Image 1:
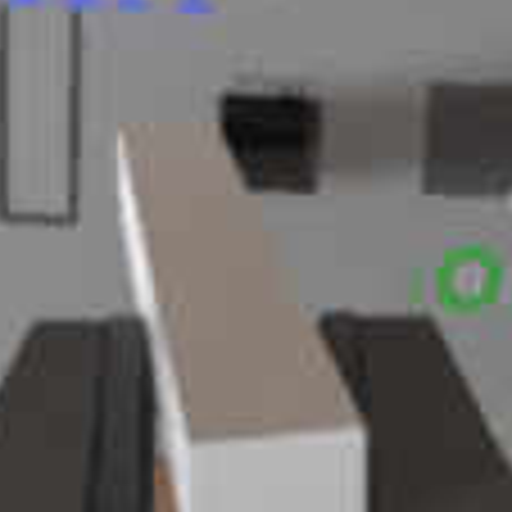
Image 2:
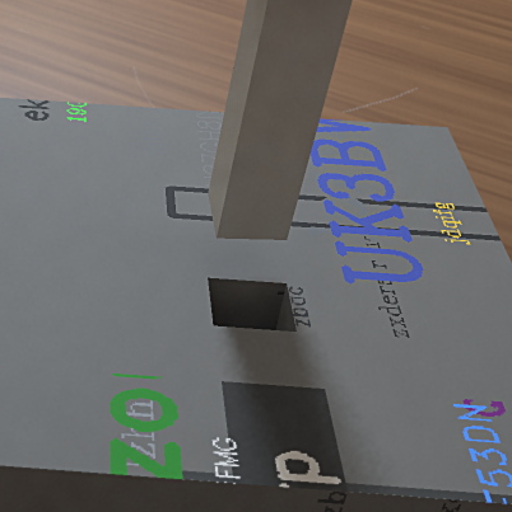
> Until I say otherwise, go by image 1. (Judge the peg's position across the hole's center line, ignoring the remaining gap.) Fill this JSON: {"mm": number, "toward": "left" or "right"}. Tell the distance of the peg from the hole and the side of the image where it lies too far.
{"mm": 9.3, "toward": "left"}
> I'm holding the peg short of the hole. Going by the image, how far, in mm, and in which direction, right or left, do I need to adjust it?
9.3 mm, right
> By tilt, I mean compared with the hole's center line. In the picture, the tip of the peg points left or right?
left
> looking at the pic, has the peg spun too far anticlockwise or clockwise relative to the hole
anticlockwise
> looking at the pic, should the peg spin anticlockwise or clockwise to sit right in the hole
clockwise
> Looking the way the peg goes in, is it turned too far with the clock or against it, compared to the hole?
Against it
